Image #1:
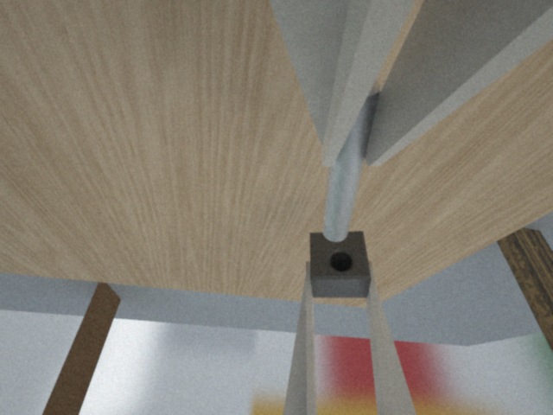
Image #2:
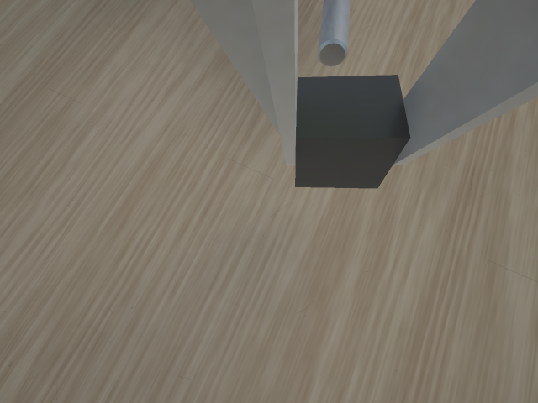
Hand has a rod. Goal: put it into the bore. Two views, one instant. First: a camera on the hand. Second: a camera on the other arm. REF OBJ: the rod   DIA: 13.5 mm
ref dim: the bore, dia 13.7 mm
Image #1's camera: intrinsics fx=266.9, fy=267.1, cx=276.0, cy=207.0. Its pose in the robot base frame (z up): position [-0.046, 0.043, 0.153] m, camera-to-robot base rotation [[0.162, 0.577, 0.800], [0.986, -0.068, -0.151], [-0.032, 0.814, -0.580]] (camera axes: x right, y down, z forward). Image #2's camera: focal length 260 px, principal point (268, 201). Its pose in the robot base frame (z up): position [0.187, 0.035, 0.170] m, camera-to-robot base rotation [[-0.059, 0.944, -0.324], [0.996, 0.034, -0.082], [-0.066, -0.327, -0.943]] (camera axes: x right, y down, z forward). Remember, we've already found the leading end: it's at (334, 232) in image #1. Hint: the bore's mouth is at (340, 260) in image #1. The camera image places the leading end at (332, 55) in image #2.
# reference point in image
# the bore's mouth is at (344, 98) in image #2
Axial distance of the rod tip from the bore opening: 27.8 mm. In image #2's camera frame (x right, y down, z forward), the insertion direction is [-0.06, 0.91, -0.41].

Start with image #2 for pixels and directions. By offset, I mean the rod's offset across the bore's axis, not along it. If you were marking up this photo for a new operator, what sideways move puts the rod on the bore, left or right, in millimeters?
Right, 3.9 mm
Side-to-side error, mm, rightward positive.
-3.9 mm
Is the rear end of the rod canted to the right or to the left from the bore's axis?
right
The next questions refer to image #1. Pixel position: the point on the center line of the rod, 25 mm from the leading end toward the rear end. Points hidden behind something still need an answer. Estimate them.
(339, 202)
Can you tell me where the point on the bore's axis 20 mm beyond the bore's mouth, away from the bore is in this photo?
(341, 242)
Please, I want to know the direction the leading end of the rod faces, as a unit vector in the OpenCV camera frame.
[0.07, 0.65, 0.76]
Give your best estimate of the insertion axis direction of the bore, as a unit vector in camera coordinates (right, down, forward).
[0.16, 0.65, 0.74]
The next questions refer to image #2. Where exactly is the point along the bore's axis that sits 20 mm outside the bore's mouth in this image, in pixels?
(342, 64)
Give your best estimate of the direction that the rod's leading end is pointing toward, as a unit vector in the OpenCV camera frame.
[-0.15, 0.91, -0.39]
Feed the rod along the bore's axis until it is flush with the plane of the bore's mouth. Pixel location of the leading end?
(334, 101)
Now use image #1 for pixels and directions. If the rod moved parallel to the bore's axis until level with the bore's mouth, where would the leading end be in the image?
(334, 258)
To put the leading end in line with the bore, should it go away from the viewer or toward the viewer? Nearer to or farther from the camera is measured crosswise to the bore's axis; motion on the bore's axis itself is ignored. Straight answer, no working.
toward
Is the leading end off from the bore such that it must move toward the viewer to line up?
yes
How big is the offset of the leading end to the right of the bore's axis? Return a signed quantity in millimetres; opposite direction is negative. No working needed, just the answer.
-3.8
